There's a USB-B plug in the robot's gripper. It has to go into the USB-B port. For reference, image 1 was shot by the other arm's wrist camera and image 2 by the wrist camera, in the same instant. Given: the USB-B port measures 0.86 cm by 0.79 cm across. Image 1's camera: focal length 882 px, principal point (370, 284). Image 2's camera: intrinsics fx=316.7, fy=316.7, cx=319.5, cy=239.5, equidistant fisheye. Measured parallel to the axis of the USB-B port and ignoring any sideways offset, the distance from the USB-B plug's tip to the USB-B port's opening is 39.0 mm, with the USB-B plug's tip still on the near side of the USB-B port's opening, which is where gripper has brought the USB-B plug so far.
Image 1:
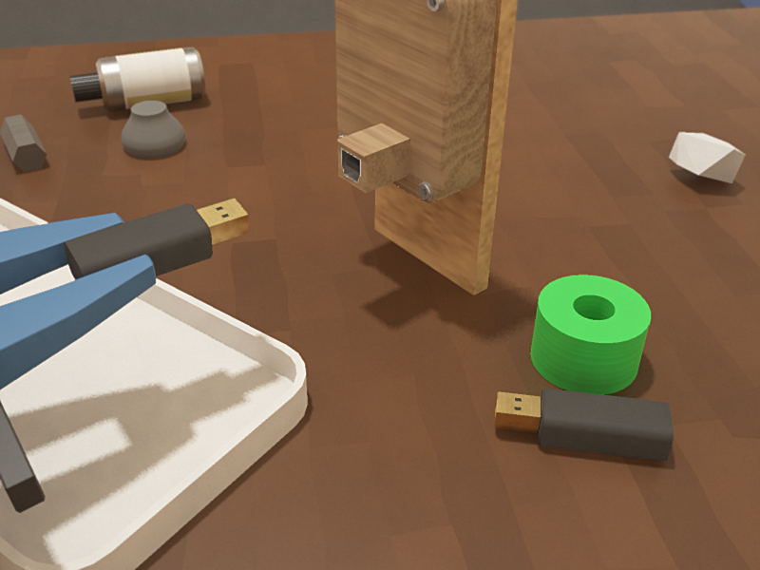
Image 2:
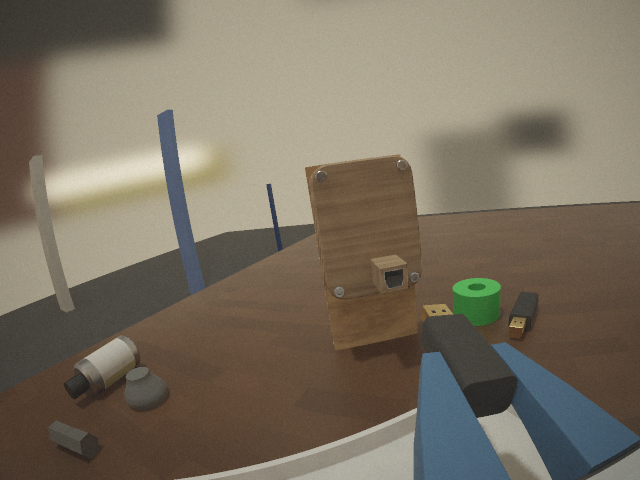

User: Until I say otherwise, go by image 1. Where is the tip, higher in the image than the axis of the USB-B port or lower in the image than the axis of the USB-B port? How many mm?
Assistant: 2.0 mm lower
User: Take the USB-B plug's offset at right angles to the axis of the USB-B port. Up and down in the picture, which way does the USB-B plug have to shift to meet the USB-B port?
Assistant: Up
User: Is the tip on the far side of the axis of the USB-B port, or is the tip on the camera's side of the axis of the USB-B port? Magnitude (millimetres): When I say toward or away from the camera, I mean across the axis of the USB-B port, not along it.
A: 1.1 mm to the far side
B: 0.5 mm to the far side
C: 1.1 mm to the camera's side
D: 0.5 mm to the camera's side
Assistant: C
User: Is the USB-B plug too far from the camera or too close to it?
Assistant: Too close to the camera, by 1.1 mm.
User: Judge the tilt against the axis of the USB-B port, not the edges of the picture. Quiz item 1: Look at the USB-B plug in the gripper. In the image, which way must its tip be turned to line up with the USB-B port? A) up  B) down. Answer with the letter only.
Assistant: A
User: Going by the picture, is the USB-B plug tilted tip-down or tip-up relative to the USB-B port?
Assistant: tip-down
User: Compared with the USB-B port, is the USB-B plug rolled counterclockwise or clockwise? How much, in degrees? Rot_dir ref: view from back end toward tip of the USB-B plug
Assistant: 6.9° clockwise
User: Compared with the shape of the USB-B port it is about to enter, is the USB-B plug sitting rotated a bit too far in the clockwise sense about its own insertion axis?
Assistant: Yes
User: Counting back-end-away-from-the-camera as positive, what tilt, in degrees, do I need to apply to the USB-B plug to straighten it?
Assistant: -5.4 degrees
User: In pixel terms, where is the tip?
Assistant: (242, 216)
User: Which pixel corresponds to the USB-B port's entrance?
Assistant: (350, 166)
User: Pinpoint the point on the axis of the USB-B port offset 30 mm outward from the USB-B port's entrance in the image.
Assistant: (265, 199)
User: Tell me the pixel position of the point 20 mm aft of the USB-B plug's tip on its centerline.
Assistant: (172, 239)
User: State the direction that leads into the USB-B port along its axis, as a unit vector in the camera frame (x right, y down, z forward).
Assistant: [0.77, -0.37, 0.51]
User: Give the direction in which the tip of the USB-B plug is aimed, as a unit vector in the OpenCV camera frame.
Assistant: [0.84, -0.32, 0.44]
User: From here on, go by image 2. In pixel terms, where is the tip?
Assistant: (432, 314)
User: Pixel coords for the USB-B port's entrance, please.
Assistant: (394, 278)
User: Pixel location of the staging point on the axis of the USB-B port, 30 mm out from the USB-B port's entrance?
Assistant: (417, 303)
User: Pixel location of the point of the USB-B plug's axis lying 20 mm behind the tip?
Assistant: (451, 343)
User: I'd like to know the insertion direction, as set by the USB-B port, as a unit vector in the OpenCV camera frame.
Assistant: [-0.07, -0.18, 0.98]
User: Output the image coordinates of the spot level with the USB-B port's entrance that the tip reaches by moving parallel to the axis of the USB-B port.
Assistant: (398, 280)
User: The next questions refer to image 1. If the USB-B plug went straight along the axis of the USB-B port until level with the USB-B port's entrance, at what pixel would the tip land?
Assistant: (355, 172)
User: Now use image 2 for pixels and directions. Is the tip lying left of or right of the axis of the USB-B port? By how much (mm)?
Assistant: 2.2 mm right
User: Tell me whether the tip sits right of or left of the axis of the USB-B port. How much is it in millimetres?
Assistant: 2.2 mm right
